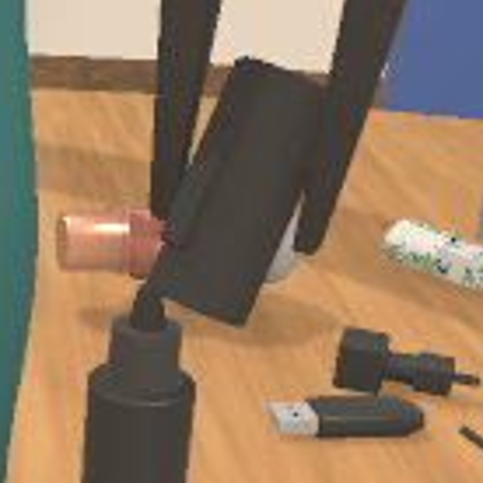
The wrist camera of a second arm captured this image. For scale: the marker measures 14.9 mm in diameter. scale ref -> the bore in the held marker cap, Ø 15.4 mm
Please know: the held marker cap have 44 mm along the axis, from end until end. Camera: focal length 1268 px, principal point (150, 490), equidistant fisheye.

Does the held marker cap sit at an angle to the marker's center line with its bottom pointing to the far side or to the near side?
Near side
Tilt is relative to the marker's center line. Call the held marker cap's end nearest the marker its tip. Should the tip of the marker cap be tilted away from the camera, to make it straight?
Yes
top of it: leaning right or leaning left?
right
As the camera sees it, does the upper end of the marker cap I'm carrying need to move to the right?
No
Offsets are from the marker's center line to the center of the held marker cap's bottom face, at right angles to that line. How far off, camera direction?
17.5 mm too close to the camera.
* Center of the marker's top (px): (150, 287)
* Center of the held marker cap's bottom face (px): (194, 306)
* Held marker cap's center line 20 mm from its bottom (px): (239, 201)
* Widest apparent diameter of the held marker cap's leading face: 108 px
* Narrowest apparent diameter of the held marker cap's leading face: 9 px
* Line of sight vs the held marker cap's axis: 85 degrees
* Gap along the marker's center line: 3.8 mm
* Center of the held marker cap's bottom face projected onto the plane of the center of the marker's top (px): (192, 326)
